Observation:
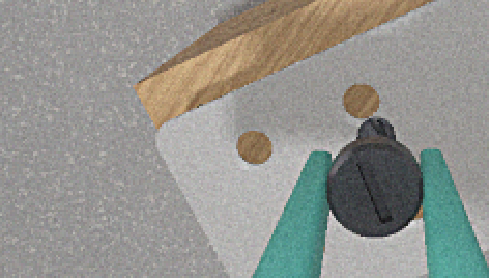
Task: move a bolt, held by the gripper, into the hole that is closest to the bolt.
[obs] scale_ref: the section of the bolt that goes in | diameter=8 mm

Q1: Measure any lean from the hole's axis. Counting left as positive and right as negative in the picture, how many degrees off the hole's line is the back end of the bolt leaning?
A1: -2°

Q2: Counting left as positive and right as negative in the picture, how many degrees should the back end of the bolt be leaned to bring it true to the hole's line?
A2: 2°

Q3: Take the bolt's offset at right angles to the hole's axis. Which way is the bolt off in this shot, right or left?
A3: It's off to the right.

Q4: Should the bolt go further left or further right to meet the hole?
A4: left

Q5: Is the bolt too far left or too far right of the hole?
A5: right

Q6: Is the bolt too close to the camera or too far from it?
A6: Too close

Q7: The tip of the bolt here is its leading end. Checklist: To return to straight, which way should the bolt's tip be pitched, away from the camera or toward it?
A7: The tip should be pitched 8° toward the camera.
